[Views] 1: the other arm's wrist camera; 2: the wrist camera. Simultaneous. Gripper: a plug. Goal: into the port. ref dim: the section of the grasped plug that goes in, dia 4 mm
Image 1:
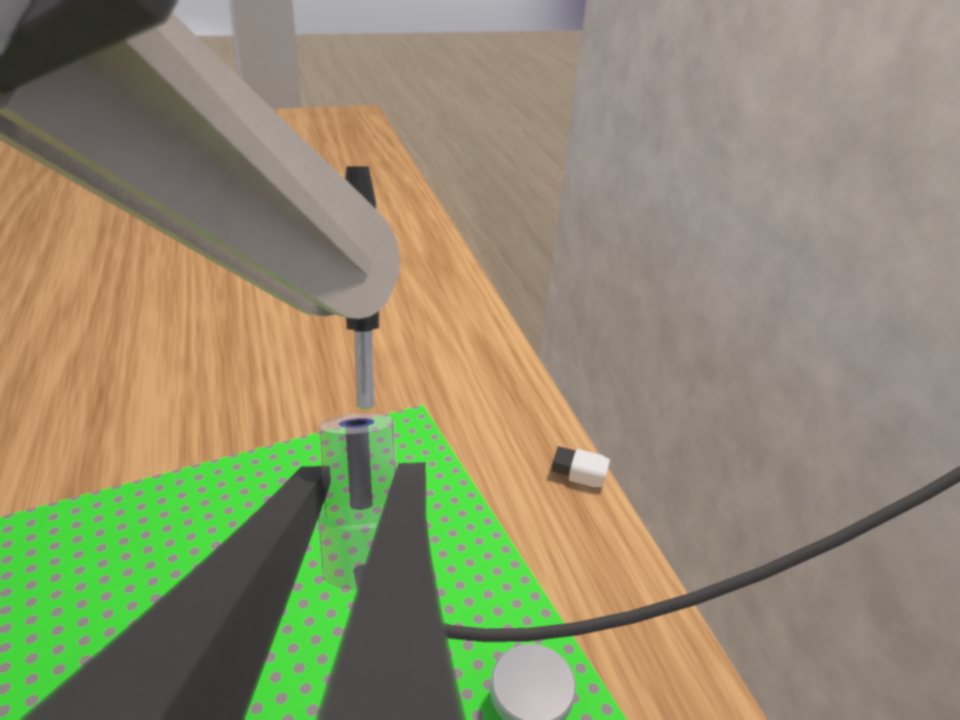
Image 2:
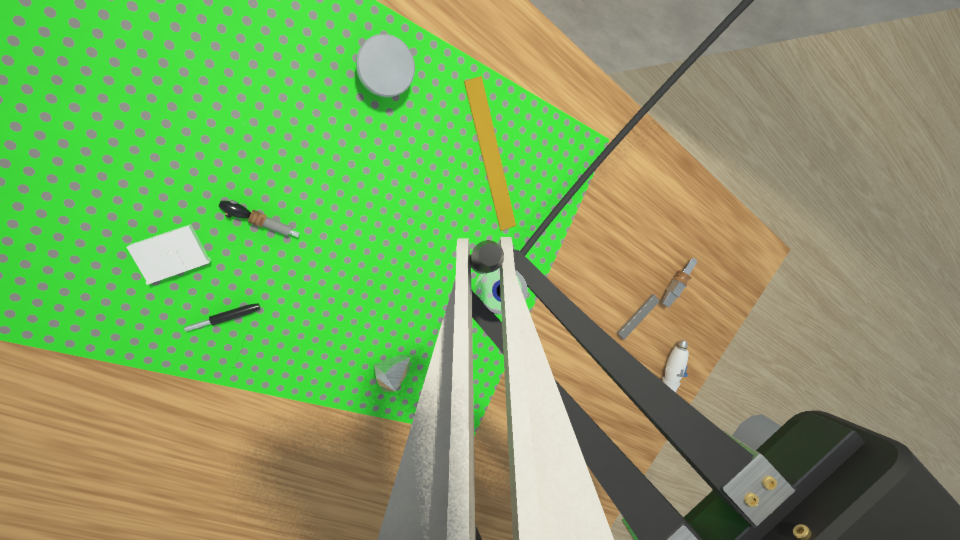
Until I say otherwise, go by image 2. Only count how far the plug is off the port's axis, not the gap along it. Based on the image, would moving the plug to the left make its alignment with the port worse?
Yes

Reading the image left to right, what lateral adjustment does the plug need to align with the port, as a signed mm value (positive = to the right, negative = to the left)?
+8 mm

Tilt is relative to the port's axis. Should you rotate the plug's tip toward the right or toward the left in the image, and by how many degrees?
Toward the right, 2°

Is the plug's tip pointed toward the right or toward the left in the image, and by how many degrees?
Toward the left, 2°

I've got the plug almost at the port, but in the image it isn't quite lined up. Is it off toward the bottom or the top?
top

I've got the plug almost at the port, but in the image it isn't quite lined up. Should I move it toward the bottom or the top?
bottom
